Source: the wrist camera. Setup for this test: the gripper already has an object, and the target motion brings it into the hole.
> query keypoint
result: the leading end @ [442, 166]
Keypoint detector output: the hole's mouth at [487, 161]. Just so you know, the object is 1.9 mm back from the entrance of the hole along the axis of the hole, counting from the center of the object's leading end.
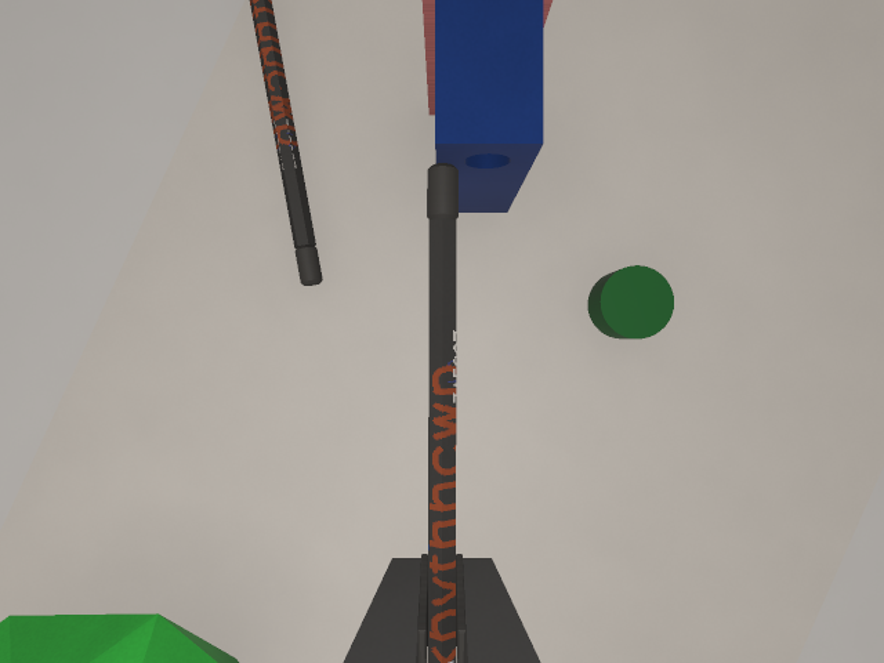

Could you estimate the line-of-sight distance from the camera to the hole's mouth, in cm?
13.8 cm
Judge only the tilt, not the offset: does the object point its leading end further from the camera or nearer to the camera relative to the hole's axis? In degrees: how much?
0 degrees
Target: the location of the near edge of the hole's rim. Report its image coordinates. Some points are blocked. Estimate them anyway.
[488, 153]
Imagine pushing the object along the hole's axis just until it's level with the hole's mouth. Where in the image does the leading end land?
[442, 158]
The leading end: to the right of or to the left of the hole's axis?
left
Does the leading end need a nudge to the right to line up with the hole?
yes
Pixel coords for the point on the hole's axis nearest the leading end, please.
[487, 169]
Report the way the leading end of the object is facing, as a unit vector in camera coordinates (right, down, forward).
[0.00, -1.00, 0.01]
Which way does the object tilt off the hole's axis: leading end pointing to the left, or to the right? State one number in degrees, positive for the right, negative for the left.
0
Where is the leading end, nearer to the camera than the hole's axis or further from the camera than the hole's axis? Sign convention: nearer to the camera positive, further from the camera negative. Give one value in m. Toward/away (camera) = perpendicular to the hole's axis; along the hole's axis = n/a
0.0025
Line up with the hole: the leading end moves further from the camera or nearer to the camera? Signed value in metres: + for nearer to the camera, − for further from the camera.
-0.0025
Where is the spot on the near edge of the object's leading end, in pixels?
[442, 162]
